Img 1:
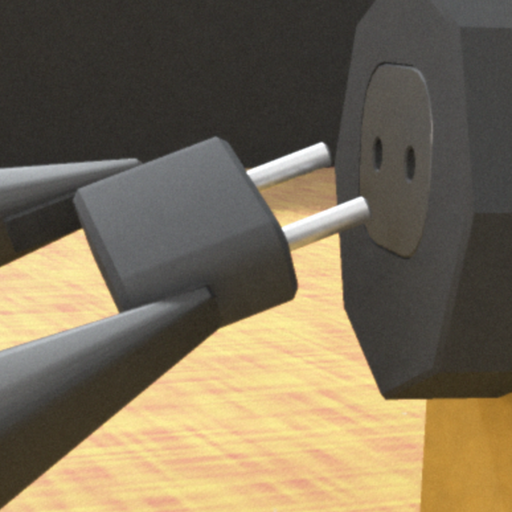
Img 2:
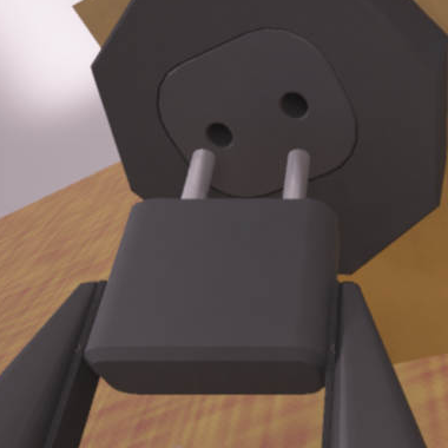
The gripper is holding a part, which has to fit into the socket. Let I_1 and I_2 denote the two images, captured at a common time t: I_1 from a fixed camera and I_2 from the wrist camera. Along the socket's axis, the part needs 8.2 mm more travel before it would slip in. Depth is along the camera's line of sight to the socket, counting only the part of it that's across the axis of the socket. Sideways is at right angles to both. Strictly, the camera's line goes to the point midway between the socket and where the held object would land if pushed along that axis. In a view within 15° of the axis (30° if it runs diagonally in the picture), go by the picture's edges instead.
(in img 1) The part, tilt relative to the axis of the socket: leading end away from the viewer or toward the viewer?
toward
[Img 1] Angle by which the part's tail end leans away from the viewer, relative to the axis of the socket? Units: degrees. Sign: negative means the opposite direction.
3
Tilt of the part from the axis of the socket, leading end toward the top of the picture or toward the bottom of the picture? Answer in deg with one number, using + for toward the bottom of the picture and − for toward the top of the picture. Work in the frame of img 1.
-21
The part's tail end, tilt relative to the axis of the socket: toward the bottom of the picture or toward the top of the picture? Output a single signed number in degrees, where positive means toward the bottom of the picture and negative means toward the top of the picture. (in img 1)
21
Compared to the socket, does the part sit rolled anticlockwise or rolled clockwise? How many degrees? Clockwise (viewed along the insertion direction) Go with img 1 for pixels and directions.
clockwise, 26°
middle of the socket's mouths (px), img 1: (392, 158)
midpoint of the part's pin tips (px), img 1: (347, 180)
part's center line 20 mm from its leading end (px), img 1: (243, 220)
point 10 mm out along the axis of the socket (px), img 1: (338, 158)
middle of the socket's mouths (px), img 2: (255, 121)
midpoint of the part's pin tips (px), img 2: (252, 155)
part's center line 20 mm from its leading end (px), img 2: (237, 237)
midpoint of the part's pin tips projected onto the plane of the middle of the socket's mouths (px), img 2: (265, 136)
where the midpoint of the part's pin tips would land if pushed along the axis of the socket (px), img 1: (391, 180)
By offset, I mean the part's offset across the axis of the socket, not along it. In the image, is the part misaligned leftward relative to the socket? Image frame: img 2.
No
